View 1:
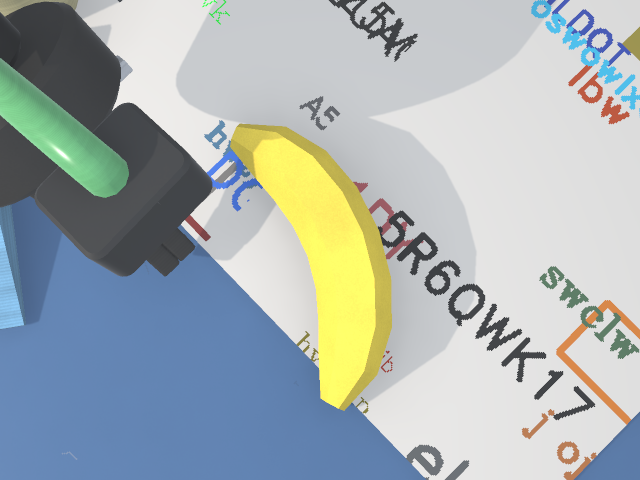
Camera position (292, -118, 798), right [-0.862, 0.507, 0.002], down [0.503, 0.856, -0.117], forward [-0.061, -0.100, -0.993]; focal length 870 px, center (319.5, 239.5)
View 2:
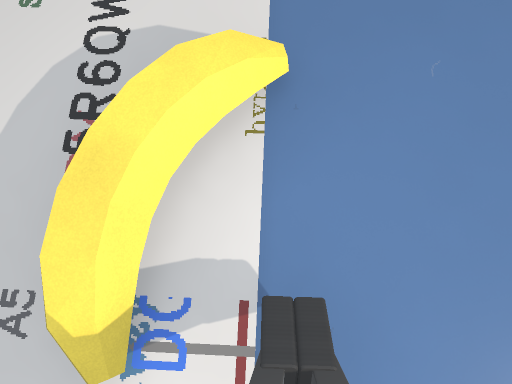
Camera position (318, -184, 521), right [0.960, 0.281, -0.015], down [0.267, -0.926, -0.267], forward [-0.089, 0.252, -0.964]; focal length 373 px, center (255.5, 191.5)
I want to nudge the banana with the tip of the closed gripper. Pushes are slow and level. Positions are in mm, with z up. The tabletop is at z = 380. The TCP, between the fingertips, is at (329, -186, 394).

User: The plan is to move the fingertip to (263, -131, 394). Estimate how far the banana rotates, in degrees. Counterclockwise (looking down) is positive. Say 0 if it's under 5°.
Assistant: 20
